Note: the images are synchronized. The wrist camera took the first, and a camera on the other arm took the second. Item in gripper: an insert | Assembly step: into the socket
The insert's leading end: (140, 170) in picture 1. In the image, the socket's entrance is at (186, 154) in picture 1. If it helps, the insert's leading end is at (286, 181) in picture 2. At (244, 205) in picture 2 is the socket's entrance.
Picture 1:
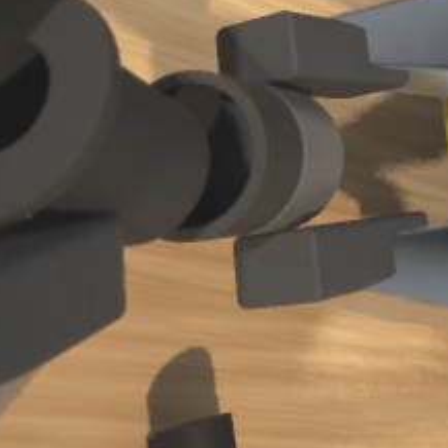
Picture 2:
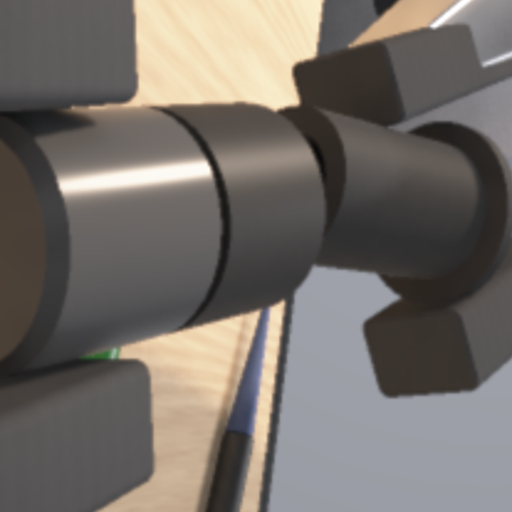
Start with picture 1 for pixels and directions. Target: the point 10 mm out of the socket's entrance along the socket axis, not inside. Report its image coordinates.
(146, 152)
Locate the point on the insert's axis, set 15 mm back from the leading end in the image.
(72, 135)
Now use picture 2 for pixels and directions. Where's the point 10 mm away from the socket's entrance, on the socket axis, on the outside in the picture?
(307, 196)
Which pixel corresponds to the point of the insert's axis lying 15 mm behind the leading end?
(373, 199)
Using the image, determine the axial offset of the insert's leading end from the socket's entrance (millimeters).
8.6
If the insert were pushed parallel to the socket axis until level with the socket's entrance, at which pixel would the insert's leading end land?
(231, 188)
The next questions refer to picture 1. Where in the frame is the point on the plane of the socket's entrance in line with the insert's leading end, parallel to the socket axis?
(175, 170)
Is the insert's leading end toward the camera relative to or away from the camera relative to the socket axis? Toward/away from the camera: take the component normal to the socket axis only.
Away
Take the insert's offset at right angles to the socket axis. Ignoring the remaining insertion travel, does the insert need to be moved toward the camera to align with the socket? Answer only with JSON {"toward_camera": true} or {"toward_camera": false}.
{"toward_camera": true}
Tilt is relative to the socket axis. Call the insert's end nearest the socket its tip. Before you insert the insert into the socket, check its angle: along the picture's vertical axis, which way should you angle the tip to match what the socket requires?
Up
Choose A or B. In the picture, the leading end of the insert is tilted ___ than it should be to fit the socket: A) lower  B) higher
A
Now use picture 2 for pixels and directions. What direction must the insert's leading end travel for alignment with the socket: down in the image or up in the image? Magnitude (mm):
1.9 mm down
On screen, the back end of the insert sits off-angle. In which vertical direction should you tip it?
Up
